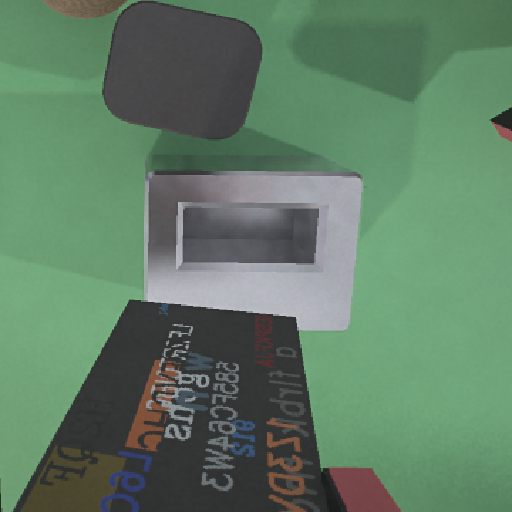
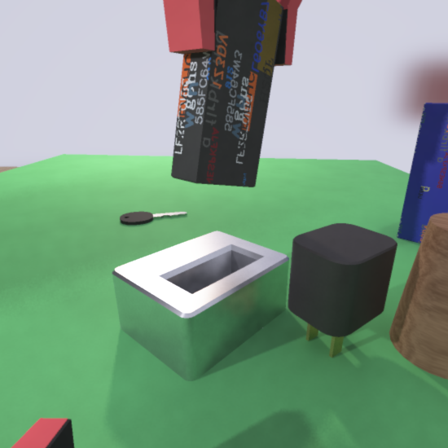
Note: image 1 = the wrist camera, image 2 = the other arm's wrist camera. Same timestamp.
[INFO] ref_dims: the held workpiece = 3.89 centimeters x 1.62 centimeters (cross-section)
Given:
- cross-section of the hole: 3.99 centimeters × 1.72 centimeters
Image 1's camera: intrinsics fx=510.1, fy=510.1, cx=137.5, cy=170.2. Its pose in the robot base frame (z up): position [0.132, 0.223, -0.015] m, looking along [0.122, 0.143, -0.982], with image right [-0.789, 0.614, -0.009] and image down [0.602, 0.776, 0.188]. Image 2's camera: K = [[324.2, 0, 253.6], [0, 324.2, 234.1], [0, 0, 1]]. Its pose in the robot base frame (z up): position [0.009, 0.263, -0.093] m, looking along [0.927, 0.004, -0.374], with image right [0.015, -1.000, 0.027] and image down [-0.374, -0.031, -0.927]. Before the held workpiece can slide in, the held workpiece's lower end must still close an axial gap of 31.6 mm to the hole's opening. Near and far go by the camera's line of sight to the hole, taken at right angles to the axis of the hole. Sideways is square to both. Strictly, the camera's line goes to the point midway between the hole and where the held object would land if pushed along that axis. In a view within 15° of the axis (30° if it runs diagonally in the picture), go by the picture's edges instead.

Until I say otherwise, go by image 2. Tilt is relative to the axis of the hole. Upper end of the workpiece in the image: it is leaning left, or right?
right

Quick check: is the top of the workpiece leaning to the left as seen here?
No.

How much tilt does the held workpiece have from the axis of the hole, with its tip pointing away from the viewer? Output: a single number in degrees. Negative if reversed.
-9

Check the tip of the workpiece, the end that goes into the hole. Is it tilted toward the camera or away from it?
Toward the camera

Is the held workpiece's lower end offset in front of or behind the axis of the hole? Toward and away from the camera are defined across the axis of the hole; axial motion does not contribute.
Behind

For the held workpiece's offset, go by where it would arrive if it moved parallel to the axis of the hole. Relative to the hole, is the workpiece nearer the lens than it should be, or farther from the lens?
Farther

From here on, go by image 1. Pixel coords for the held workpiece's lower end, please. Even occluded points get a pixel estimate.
[208, 337]

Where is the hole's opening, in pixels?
[251, 237]

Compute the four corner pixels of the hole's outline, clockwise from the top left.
[184, 208], [321, 210], [316, 266], [182, 264]

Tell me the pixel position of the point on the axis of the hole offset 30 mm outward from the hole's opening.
[277, 277]

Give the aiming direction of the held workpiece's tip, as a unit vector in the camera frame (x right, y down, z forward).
[0.22, -0.18, 0.96]

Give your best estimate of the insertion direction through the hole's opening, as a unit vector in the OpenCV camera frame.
[0.01, -0.19, 0.98]

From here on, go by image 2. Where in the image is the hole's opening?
[214, 265]

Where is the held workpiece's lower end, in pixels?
[215, 183]

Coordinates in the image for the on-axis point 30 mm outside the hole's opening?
[213, 199]

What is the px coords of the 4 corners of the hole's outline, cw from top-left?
[164, 275], [231, 246], [258, 256], [192, 290]

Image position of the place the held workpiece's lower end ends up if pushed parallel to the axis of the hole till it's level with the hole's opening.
[216, 245]

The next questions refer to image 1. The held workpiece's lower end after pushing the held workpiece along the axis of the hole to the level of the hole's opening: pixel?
[195, 284]
